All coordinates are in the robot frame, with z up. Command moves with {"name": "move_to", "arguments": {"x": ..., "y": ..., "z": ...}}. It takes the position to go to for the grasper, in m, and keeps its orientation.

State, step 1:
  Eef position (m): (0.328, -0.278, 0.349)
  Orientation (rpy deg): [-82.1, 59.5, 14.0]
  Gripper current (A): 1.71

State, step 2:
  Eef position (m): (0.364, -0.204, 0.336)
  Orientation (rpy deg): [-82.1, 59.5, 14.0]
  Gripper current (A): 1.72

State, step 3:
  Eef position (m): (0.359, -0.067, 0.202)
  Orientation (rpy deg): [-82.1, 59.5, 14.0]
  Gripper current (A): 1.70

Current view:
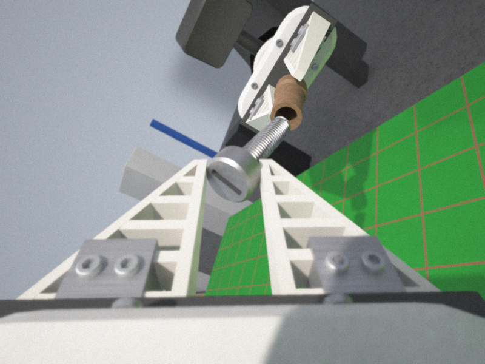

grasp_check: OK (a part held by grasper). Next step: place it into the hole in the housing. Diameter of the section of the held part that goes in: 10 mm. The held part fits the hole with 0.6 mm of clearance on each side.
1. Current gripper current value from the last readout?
1.70 A
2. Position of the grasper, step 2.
(0.364, -0.204, 0.336)
